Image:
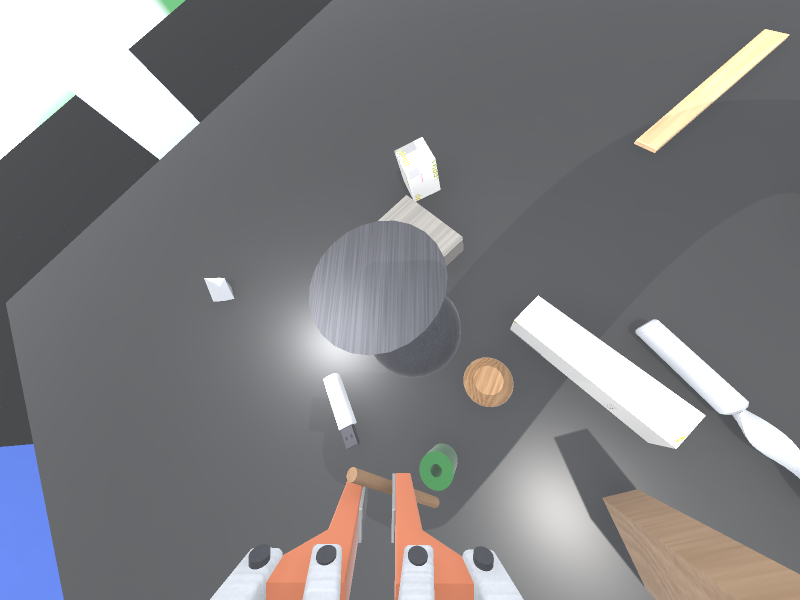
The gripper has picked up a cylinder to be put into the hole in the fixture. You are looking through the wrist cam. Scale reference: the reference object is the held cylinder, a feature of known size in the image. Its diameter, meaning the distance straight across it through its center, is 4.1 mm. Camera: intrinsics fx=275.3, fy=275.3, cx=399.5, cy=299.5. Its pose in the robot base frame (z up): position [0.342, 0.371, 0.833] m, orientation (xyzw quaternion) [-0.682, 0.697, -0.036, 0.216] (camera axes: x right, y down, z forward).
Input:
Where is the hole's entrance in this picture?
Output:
(436, 470)
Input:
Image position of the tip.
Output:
(435, 502)
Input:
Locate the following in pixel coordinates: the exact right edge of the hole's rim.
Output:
(442, 470)
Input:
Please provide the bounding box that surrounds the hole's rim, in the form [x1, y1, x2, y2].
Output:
[430, 463, 442, 477]
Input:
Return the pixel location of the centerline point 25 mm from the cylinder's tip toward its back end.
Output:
(406, 492)
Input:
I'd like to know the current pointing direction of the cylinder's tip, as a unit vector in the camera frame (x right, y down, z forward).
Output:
[0.52, 0.60, 0.61]
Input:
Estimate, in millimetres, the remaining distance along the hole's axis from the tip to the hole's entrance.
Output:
Hard to tell from nearly end-on: about 0 to 15 mm. A side view would settle it.
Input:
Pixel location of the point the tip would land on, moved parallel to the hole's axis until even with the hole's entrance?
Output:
(437, 496)
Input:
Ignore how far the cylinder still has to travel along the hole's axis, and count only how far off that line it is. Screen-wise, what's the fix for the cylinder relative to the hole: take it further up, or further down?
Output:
Take it further up on the screen.
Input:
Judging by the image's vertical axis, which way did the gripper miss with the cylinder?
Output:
Down
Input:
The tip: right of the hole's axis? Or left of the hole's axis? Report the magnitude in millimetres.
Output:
0.3 mm right
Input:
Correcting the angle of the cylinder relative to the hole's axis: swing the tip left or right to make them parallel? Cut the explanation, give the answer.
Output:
left
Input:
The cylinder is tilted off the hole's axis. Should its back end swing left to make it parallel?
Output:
no
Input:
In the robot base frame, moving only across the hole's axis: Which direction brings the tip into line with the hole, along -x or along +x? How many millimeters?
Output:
10.5 mm +x
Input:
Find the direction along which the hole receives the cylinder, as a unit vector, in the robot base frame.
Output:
[0.00, 0.00, -1.00]
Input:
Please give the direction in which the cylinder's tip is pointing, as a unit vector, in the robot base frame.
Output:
[-0.33, -0.31, -0.89]
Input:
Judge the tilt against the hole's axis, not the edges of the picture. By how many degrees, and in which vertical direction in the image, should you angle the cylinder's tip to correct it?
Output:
20° up
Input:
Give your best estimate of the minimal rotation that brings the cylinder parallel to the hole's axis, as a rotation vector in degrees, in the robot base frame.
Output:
[18, -20, 0]
